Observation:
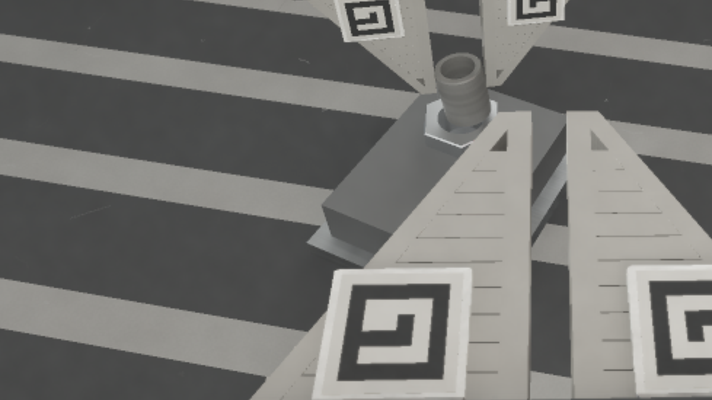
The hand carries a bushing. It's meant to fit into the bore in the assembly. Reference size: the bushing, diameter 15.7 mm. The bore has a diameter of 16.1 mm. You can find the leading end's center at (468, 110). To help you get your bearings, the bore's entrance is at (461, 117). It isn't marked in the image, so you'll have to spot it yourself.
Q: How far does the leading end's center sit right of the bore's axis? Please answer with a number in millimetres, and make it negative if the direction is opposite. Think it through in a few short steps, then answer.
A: Leading end at (468, 110), bore at (461, 117)
Gap along the axis ≈ 1.0 mm
Pushed straight in, it lands at (468, 112)
Its miss has a component of 7.7 px right
Scale that way ≈ 3.0 px/mm
Offset = 7.7 / 3.0 = 2.6 mm
Answer: 2.6
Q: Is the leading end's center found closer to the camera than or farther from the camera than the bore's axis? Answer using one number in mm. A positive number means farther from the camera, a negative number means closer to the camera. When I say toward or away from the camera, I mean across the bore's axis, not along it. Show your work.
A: Leading end at (468, 110), bore at (461, 117)
Gap along the axis ≈ 1.0 mm
Pushed straight in, it lands at (468, 112)
Its miss has a component of 3.9 px farther from the camera
Scale that way ≈ 2.05 px/mm
Offset = 3.9 / 2.05 = 1.9 mm
Answer: 1.9
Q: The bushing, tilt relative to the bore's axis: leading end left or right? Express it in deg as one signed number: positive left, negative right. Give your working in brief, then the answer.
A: Leading end at (468, 110)
10 mm back along its center line: (462, 88)
If it were straight, that would be at (466, 88)
The difference has a component of 3.4 px left
At about 3.08 px/mm, that's 3.4 / 3.08 = 1.1 mm
Its top leans asin(1.1 / 10) = 6° that way, so its leading end points right
Answer: -6
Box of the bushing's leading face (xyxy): [445, 94, 491, 126]
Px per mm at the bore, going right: 3.0
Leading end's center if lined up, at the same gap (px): (461, 114)
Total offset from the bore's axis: 3.2 mm
